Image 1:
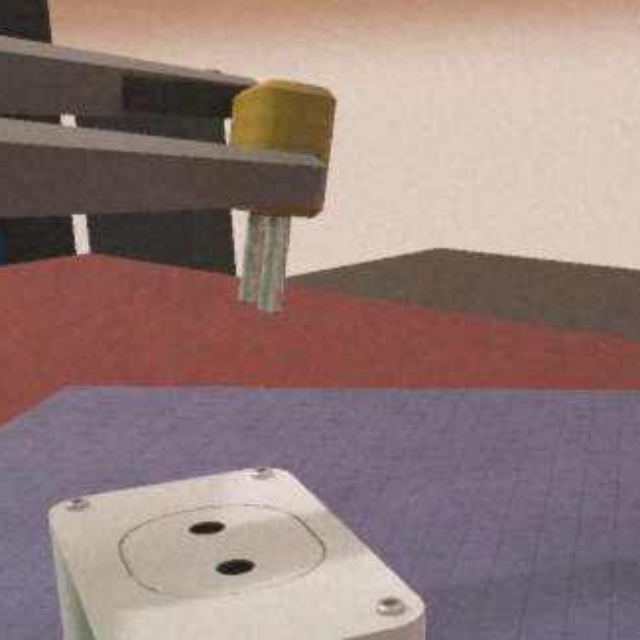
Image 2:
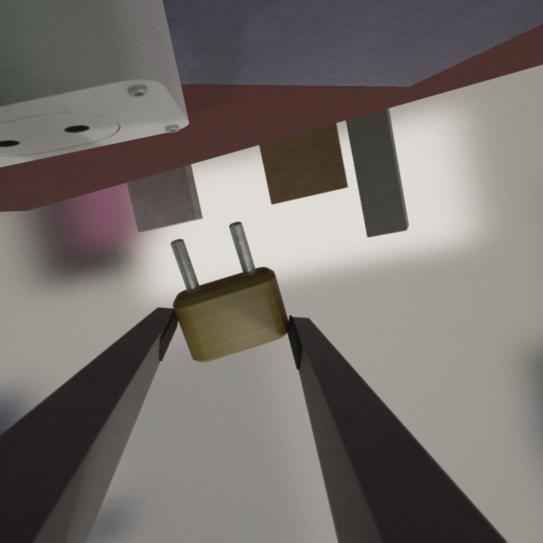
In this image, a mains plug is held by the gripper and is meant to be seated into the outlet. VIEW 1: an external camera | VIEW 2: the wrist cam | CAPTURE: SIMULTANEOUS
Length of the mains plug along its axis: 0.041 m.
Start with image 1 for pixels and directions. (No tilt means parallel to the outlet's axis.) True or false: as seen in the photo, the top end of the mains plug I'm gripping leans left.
False

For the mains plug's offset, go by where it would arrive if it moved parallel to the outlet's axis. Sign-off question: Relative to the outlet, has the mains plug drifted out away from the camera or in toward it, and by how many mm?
Out away from the camera, 38 mm

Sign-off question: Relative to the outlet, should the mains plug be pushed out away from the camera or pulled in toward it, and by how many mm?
In toward the camera, 38 mm

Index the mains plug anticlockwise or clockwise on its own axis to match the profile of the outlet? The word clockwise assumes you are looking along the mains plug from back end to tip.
anticlockwise

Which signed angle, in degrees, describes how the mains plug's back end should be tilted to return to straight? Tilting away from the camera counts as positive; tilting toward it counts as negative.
-7°

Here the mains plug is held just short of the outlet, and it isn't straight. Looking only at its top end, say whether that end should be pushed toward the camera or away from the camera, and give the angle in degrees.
Toward the camera, 7°

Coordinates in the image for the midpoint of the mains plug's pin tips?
(258, 307)

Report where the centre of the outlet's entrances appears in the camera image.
(220, 546)

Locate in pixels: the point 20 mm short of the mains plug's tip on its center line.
(270, 202)

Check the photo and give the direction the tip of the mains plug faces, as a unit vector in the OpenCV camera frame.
[-0.13, 0.98, 0.13]

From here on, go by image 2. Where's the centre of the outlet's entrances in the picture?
(41, 136)

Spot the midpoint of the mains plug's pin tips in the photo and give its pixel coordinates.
(205, 231)

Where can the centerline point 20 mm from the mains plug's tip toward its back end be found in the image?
(224, 289)

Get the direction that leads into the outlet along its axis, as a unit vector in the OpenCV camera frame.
[-0.20, -0.97, -0.10]

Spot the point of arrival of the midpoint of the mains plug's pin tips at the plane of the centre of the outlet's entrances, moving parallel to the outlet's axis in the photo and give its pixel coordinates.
(182, 126)

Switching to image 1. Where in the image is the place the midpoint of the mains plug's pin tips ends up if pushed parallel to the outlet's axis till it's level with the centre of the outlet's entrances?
(270, 470)
